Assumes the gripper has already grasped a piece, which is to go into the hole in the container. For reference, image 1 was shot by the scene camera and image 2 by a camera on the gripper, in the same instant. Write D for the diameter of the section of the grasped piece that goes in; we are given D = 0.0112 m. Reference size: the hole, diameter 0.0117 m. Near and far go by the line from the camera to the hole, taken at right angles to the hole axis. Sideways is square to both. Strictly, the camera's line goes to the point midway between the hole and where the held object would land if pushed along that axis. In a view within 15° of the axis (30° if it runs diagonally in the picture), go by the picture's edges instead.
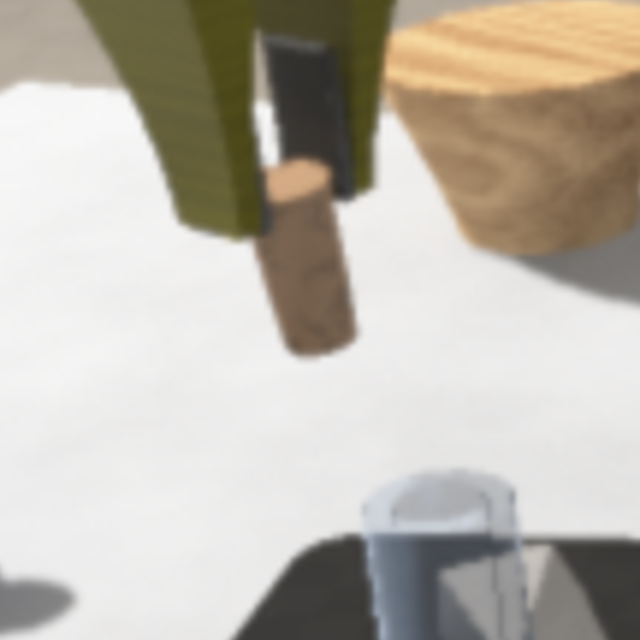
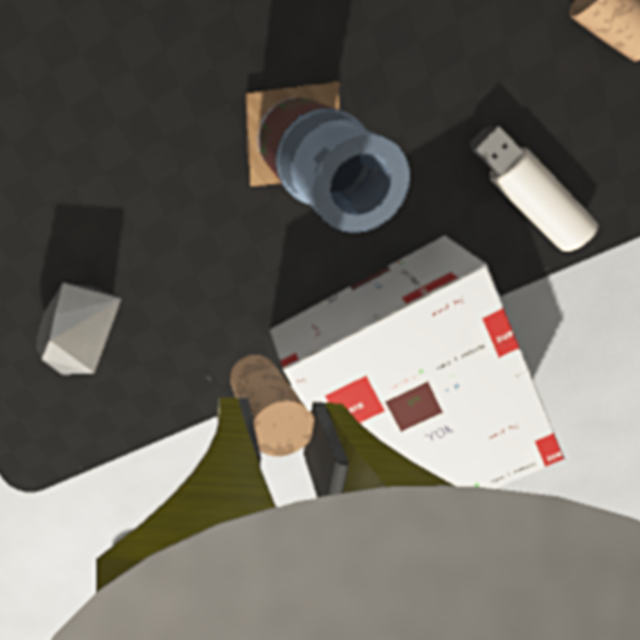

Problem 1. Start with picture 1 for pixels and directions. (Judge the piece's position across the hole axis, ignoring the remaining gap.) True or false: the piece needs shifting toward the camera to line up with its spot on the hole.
True
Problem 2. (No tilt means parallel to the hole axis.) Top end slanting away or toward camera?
toward
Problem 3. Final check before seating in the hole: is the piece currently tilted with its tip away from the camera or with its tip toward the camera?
It is tilted with its tip 5.6° away from the camera.
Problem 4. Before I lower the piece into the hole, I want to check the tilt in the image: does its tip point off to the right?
Yes
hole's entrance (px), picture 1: (438, 501)
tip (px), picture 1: (321, 339)
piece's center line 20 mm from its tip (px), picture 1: (287, 201)
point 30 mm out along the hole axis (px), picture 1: (405, 265)
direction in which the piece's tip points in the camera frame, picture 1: [0.12, 0.82, 0.56]
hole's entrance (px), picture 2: (360, 185)
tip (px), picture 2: (253, 375)
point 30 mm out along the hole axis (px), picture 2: (412, 222)
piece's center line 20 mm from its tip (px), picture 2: (278, 422)
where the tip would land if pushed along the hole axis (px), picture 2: (249, 362)
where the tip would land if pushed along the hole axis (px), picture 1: (328, 385)
